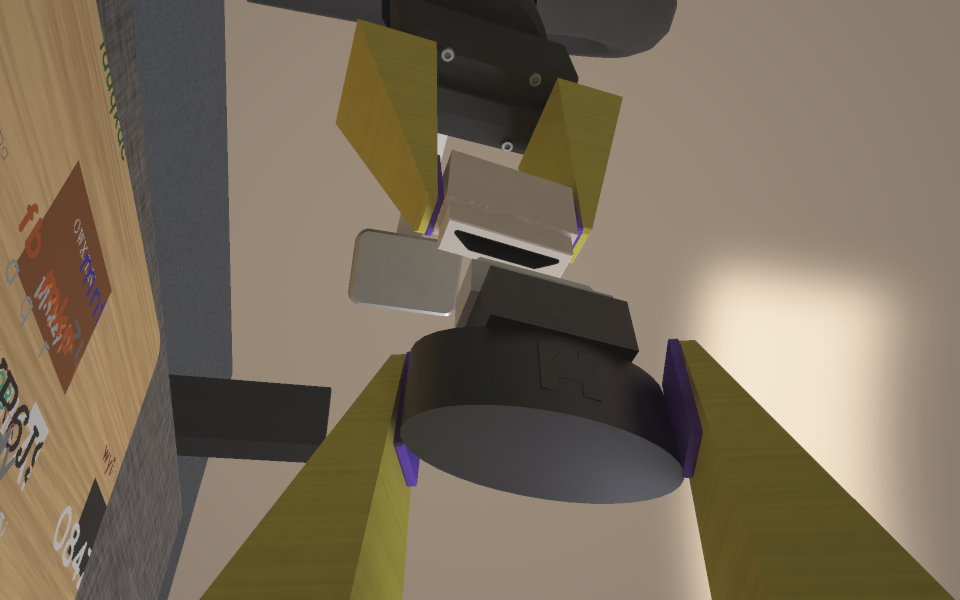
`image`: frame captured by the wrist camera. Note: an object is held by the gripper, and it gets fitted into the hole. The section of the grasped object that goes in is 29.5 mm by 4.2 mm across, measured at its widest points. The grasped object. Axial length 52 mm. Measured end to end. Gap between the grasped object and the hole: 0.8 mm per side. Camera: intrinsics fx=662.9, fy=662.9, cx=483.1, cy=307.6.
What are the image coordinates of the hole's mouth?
(505, 252)
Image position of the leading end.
(532, 277)
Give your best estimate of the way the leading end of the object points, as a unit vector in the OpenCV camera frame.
[0.01, -0.65, 0.76]
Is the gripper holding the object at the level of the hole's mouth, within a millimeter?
no
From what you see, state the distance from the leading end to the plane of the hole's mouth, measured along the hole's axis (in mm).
24.5
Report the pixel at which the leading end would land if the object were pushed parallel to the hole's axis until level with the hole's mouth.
(529, 218)
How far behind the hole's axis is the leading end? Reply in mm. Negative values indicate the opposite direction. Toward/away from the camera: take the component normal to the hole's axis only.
-11.4
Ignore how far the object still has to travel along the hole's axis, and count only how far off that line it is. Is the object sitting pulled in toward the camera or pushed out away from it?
Pulled in toward the camera, 11.4 mm.
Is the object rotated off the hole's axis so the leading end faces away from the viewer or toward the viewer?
away
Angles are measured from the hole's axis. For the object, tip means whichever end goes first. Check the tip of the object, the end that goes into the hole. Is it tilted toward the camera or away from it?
Away from it
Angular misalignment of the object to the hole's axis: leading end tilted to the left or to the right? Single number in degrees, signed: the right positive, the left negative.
-1
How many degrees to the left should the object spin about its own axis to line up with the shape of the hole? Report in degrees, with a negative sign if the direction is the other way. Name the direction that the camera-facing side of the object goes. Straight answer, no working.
-1
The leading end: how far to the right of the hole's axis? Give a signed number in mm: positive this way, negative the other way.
6.9
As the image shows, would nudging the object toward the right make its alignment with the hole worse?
Yes
